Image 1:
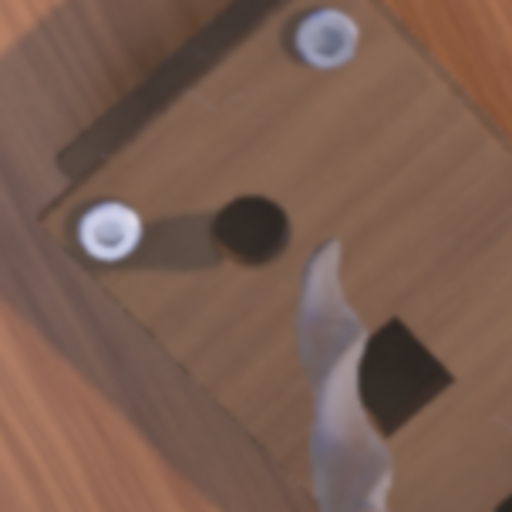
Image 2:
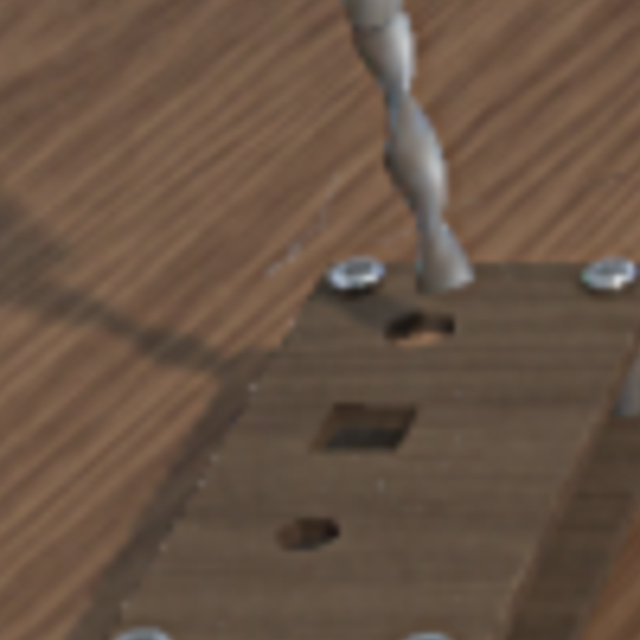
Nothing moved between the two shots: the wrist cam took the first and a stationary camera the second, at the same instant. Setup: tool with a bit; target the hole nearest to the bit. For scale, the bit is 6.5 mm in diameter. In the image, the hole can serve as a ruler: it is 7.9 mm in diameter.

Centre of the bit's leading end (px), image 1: [320, 264]
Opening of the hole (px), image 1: [250, 232]
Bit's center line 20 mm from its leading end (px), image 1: [341, 401]
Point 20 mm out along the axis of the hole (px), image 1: [257, 331]
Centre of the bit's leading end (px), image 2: [444, 283]
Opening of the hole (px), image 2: [419, 328]
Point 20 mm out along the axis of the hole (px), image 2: [397, 171]
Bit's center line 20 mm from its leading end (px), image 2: [406, 131]
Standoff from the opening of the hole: 8 mm
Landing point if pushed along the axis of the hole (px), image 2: [452, 347]
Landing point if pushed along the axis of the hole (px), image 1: [313, 229]
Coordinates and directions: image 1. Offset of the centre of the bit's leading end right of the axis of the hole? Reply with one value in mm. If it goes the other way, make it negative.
7
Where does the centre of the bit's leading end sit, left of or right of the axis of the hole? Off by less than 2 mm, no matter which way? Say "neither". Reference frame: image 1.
Right
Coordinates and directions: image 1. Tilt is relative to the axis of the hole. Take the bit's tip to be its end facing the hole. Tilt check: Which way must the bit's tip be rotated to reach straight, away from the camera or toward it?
The tip must be rotated 6.5° away from the camera.
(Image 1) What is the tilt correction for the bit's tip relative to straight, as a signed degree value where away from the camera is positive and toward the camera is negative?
+6.5°
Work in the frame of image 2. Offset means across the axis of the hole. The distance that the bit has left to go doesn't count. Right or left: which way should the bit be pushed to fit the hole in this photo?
It should be pushed to the left.
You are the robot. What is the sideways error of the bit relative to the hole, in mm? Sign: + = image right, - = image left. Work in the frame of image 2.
+4 mm
